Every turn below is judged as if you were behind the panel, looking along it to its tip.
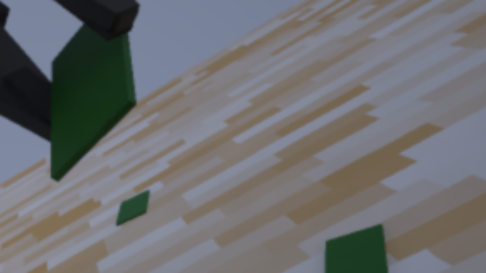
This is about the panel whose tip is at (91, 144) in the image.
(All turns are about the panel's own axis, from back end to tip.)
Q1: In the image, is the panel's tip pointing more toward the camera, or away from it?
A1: Toward
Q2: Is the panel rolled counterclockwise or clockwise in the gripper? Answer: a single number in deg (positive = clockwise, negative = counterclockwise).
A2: -18
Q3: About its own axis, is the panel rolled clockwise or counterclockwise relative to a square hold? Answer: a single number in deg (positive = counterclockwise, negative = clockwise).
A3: +18
